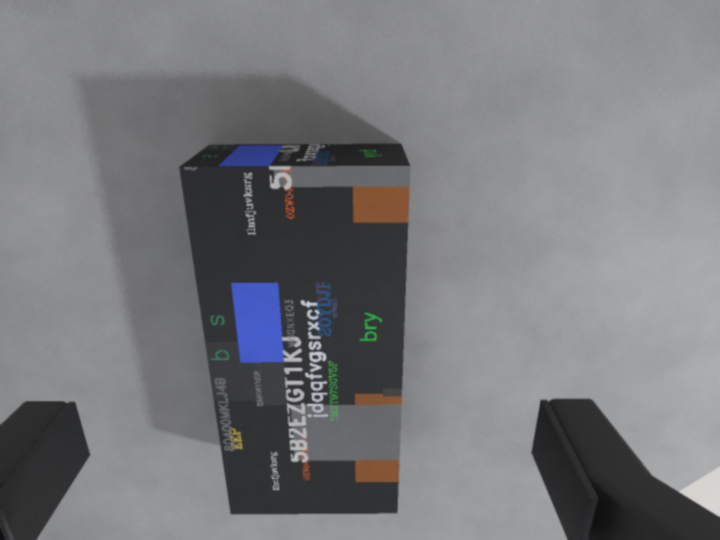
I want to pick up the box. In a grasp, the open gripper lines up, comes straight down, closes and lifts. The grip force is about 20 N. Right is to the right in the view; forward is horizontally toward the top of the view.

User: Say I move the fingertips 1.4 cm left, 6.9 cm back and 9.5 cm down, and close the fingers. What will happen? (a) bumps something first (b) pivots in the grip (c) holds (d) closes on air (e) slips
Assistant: c

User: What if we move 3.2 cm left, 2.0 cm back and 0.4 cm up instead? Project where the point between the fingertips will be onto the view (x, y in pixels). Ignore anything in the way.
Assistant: [162, 516]

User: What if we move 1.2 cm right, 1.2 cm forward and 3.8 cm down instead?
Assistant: [367, 290]

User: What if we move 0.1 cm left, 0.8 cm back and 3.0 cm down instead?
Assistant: [318, 373]

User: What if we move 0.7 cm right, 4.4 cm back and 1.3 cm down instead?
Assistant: [346, 524]

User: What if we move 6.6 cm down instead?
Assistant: [327, 284]

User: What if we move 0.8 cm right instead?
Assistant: [351, 426]

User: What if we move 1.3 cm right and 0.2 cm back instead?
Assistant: [371, 434]

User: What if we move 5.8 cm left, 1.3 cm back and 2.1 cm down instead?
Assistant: [87, 410]
